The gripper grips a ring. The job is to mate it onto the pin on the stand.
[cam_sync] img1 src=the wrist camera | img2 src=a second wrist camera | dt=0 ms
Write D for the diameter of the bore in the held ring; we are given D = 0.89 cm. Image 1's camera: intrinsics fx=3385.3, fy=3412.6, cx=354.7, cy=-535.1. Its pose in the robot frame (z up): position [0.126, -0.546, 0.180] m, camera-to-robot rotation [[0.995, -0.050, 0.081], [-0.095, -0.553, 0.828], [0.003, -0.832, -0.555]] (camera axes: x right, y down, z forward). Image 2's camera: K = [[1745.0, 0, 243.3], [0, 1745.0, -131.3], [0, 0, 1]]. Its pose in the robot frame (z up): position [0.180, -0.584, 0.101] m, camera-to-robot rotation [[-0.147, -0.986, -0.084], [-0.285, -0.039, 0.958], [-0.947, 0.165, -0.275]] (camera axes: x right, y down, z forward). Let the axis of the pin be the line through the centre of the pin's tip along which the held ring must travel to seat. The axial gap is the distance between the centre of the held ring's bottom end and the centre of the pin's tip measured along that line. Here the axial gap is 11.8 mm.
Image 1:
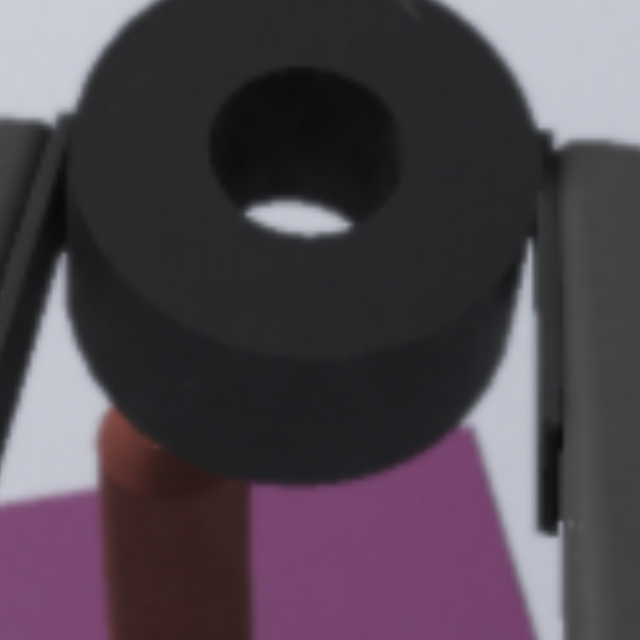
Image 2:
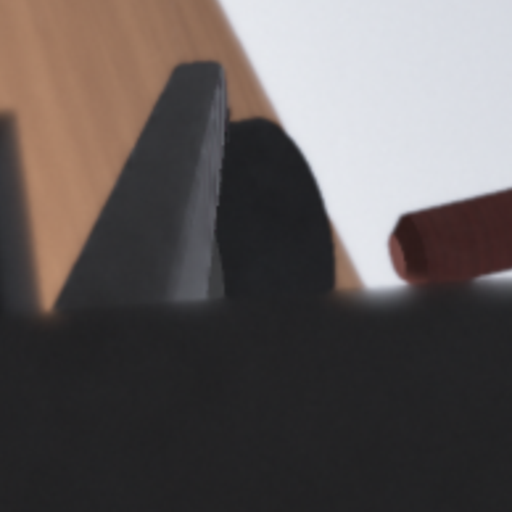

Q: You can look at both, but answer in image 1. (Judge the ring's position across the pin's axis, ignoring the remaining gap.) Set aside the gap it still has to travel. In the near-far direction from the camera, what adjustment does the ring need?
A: Move it farther from the camera.
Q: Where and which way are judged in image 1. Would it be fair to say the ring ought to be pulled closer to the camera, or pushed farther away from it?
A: pushed
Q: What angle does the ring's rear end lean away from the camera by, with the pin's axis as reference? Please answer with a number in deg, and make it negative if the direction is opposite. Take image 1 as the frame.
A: -10
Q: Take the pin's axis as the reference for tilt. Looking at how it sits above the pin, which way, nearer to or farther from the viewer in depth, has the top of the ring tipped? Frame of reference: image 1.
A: Toward the viewer
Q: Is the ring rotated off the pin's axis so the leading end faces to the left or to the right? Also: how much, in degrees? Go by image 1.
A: 4 degrees left
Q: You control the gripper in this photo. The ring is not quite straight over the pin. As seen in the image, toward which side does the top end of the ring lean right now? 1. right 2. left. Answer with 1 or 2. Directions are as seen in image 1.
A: 1
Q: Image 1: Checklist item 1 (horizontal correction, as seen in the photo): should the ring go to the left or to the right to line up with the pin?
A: Left
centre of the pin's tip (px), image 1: [171, 415]
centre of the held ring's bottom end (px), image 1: [290, 284]
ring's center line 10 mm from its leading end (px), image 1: [305, 160]
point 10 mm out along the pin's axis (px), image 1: [165, 273]
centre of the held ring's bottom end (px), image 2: [279, 232]
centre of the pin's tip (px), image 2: [396, 257]
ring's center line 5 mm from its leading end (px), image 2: [230, 243]
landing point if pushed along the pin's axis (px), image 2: [398, 204]
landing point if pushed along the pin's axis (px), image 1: [291, 452]
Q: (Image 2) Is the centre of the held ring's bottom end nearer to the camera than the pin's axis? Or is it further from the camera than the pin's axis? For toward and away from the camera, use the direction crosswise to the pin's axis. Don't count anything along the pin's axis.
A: nearer
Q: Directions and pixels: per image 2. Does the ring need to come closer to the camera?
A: No.
